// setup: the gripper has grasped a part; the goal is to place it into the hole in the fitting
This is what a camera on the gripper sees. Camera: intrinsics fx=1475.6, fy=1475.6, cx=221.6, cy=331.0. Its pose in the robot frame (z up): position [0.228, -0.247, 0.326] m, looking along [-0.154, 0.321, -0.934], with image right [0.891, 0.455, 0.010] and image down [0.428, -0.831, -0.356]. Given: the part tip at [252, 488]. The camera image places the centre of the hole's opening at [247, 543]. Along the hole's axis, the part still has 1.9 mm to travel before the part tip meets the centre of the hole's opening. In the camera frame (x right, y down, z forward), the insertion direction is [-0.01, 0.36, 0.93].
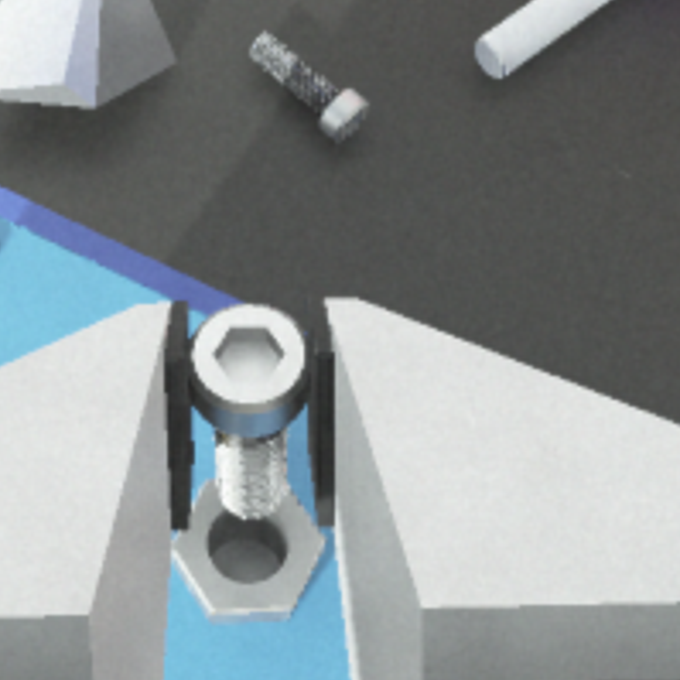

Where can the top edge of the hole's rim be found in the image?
[247, 502]
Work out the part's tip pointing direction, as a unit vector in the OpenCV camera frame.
[0.03, 0.50, 0.86]
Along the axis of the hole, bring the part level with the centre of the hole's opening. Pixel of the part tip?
[251, 492]
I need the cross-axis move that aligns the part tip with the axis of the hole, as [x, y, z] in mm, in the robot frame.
[2.3, -5.6, 0.0]
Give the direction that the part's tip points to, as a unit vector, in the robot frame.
[0.11, -0.13, -0.99]
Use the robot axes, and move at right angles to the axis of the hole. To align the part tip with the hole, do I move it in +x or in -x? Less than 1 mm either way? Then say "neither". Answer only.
+x
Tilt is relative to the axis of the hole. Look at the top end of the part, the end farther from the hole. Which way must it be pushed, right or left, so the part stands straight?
Right
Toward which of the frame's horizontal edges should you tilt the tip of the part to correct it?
Toward the top edge
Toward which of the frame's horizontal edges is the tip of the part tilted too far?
Toward the bottom edge
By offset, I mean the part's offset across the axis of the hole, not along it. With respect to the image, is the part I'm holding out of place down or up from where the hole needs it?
up
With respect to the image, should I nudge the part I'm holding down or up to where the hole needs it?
down
